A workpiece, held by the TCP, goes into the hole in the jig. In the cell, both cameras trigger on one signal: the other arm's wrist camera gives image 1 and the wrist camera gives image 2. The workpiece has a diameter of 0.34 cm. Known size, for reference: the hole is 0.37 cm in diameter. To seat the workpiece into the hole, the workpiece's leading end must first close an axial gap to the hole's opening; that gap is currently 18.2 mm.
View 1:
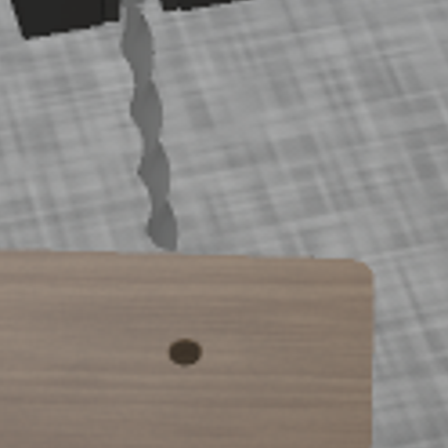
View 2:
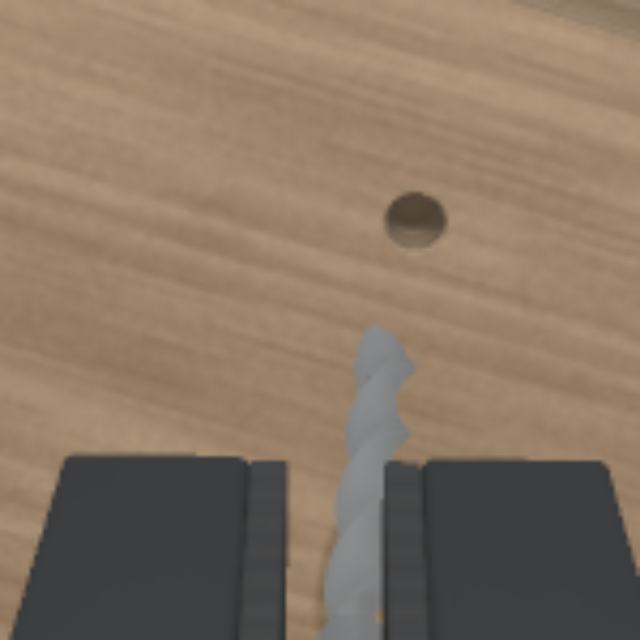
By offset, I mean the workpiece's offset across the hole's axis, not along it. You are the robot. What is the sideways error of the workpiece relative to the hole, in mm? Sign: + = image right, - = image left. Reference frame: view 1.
-1.8 mm
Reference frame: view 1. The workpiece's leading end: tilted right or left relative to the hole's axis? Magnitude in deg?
4 degrees right
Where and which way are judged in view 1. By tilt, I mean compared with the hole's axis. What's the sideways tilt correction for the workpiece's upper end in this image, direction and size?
Right, 4°
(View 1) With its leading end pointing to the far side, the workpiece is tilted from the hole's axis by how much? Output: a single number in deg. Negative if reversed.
-1
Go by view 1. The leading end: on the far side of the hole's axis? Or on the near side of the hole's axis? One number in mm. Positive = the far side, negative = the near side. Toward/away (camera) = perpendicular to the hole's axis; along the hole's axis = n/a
-0.5
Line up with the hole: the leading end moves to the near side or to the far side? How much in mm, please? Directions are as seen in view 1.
0.5 mm to the far side
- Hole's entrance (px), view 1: [185, 352]
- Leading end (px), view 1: [163, 243]
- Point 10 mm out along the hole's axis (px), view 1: [182, 291]
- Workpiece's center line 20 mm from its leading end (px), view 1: [145, 104]
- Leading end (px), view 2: [388, 349]
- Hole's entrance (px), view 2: [415, 223]
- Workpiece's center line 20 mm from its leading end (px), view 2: [369, 507]
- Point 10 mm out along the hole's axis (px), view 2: [418, 289]
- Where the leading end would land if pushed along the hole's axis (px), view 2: [384, 224]
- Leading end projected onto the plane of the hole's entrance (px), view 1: [169, 355]
